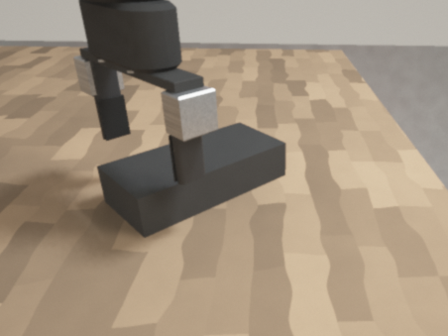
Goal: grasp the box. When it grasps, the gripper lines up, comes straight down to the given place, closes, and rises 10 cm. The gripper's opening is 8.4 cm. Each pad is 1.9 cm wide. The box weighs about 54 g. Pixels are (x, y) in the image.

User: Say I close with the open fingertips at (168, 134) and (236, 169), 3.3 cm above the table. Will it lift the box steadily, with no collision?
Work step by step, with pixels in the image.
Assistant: Way in: clear.
Between the pads: nothing. They close 0.4 cm short of it.
Answer: No.
